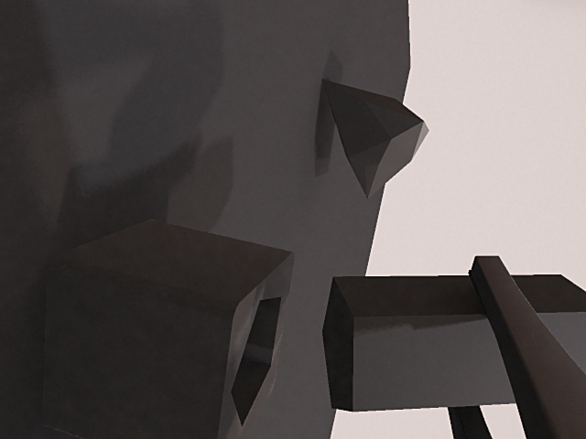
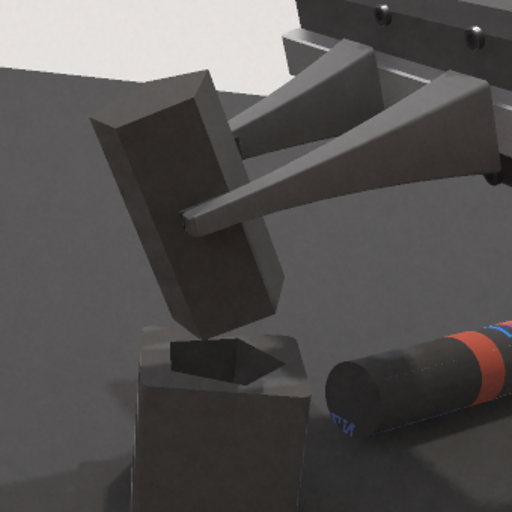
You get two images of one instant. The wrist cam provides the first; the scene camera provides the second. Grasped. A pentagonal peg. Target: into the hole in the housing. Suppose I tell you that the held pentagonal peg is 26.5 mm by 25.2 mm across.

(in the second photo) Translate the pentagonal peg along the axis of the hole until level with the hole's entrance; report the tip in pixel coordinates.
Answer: (224, 370)
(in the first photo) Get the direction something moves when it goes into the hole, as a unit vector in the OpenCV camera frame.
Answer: [-0.95, -0.21, 0.23]
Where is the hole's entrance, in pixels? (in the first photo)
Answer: (258, 355)
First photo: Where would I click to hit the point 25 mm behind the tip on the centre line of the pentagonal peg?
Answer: (459, 344)
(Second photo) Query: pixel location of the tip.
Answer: (231, 305)
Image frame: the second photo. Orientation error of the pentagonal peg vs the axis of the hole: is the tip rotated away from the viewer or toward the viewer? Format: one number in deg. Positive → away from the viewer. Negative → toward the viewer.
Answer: 8
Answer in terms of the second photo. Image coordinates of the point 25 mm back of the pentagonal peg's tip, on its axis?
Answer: (192, 206)
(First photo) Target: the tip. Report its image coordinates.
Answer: (337, 348)
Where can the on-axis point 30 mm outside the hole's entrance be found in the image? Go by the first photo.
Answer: (406, 397)
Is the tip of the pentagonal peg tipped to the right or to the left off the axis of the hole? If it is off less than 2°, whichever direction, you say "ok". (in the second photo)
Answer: Right
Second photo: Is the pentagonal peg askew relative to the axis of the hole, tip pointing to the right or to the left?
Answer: Right
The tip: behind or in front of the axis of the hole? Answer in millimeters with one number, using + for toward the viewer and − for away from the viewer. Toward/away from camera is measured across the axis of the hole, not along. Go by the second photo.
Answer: 6.3
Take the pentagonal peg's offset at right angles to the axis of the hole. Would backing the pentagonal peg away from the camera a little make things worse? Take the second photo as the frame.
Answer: No
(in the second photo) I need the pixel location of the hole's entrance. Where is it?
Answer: (222, 359)
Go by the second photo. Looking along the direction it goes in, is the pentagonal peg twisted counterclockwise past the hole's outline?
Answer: Yes.
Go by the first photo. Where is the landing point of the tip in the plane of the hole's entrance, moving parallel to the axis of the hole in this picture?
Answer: (262, 327)
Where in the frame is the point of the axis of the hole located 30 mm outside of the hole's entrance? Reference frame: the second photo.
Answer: (234, 233)
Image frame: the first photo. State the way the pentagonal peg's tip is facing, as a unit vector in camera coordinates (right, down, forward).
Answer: [-0.99, -0.01, -0.16]
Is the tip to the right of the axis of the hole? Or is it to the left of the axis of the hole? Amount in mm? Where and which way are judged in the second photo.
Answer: Right, 0.8 mm
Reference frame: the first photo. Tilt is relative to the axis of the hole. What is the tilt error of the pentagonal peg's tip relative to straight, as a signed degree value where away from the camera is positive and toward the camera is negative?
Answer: -20°
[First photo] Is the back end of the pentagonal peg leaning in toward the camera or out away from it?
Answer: away
